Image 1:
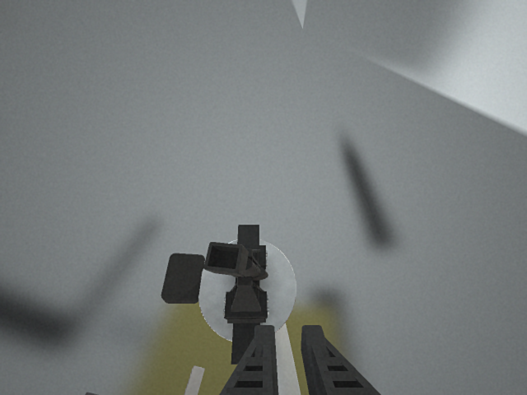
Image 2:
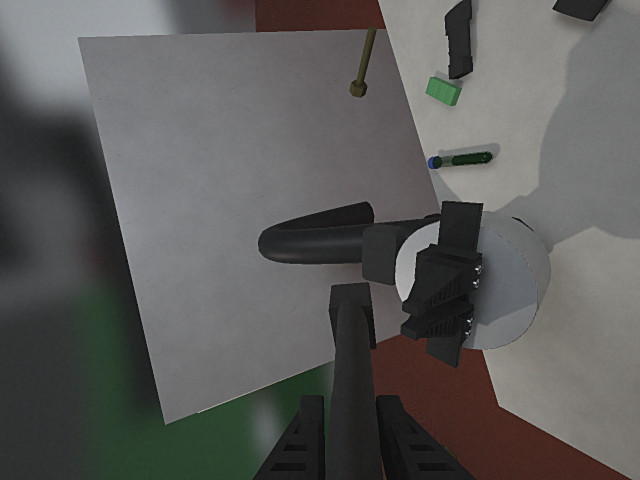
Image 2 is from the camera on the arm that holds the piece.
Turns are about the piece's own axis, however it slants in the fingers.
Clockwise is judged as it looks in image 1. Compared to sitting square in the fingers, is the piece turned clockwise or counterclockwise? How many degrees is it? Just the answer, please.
Clockwise, 9°
